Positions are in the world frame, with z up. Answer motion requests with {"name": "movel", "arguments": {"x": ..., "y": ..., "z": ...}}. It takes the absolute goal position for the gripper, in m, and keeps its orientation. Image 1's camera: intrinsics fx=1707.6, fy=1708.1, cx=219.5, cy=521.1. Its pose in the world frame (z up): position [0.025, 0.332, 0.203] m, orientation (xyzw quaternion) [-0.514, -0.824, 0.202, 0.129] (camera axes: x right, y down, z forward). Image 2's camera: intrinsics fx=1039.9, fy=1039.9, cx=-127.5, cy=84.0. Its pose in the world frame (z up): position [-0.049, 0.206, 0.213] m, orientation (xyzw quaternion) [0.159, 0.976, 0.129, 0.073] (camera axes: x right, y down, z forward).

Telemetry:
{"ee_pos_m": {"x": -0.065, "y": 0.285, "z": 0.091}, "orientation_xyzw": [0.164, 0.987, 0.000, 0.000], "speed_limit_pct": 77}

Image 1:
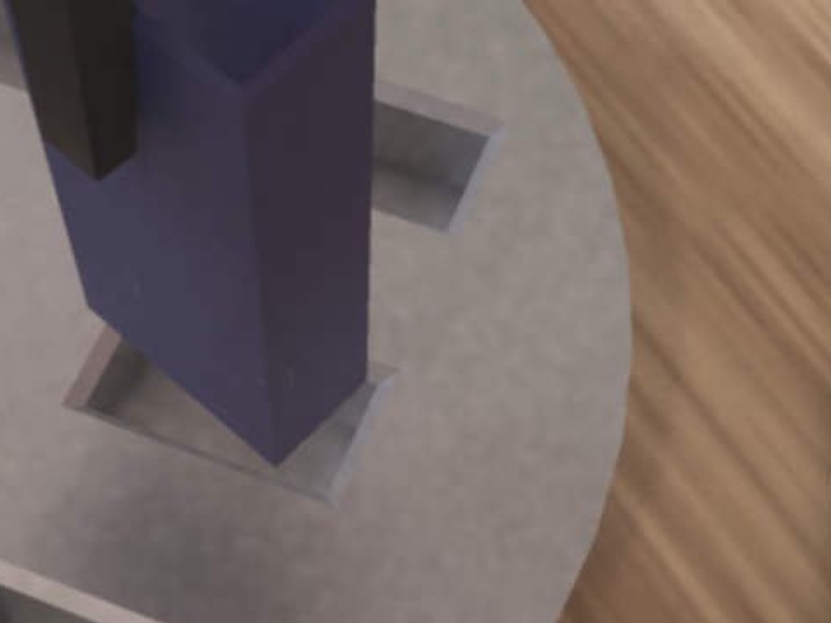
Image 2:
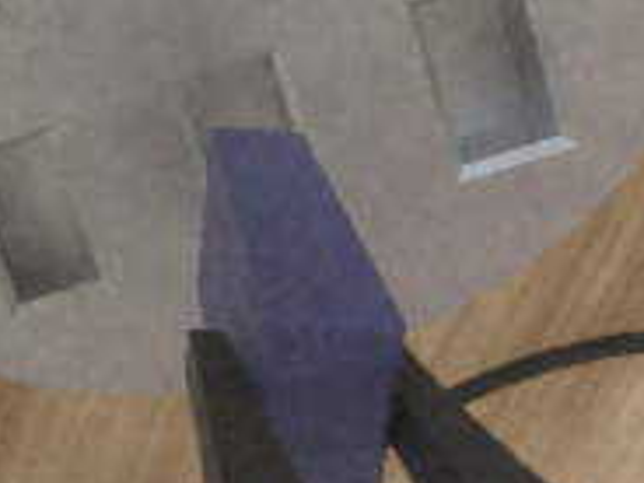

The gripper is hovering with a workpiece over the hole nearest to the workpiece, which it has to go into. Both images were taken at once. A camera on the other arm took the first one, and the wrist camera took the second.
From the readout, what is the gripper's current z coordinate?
0.091

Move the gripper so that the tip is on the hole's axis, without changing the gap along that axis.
{"name": "movel", "arguments": {"x": -0.071, "y": 0.283, "z": 0.091}}
